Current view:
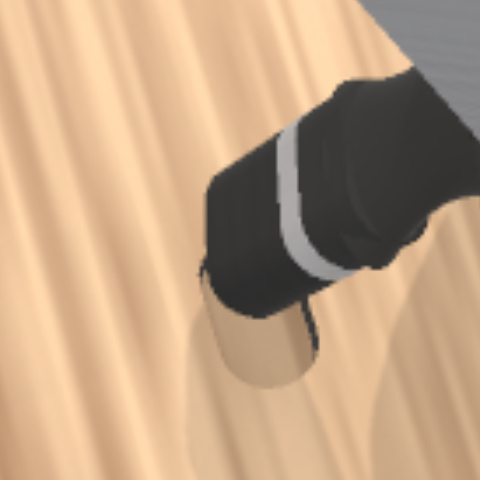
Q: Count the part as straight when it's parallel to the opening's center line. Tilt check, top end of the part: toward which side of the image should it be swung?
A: Left
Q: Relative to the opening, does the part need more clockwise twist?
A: No.
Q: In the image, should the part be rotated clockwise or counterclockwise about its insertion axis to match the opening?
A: counterclockwise
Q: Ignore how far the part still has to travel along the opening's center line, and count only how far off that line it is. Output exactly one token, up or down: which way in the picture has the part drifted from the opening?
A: up
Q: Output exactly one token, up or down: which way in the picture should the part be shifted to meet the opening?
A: down
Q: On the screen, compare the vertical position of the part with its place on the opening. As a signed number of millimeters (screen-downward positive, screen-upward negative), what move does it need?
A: +4.7 mm
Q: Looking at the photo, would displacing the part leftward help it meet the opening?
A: No
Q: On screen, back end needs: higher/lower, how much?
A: Lower, 9.6°
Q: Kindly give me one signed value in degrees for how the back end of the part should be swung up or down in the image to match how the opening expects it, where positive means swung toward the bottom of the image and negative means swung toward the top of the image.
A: +9.6°
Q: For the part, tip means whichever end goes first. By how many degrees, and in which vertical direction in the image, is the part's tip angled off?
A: 9.6° down
